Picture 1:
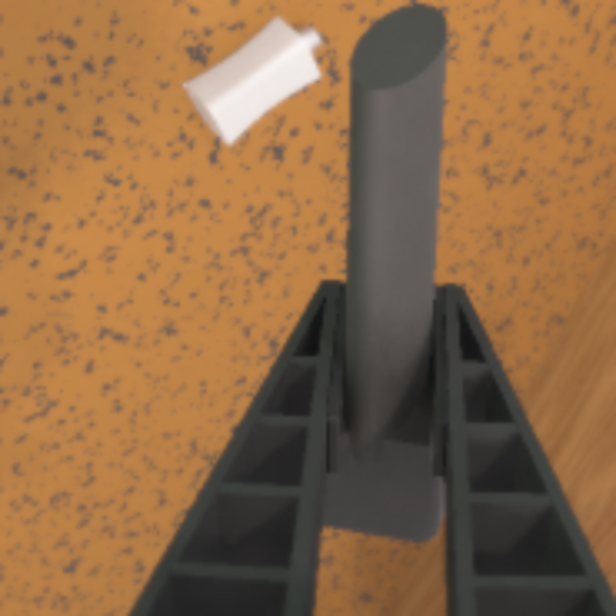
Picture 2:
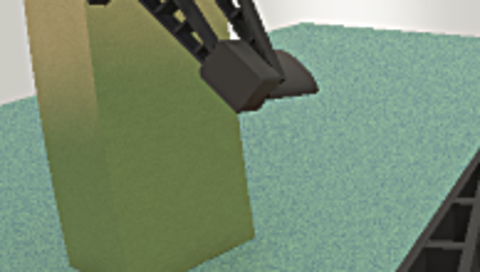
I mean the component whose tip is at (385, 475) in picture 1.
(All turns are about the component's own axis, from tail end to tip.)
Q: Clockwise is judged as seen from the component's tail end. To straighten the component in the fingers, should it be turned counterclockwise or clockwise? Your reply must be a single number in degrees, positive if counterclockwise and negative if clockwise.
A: +11
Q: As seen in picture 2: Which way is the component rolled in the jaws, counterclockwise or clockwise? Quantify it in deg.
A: Counterclockwise, 11 degrees
